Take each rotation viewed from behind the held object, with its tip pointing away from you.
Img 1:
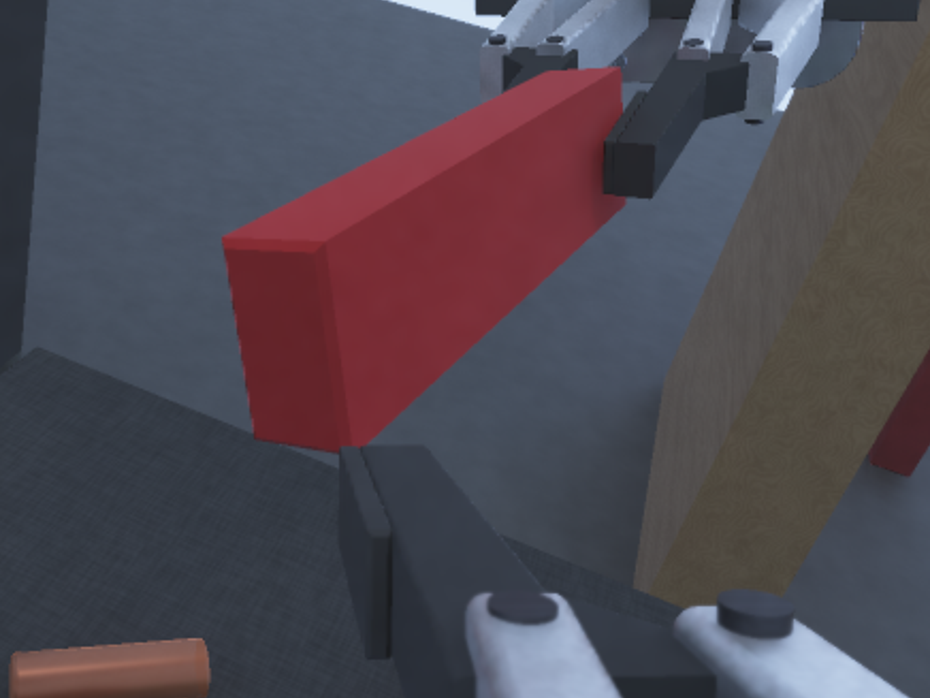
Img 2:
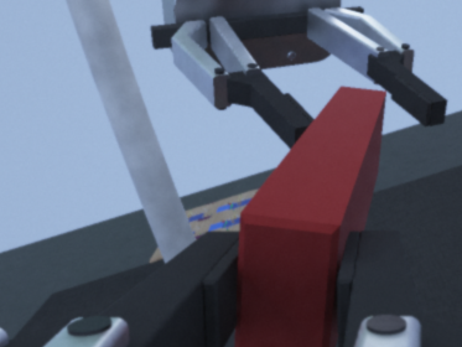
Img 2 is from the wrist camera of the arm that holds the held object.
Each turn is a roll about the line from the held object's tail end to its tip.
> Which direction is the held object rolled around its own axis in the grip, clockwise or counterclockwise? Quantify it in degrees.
Clockwise, 6 degrees
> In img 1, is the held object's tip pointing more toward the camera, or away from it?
Toward
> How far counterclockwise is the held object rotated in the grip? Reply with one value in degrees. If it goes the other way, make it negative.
-6
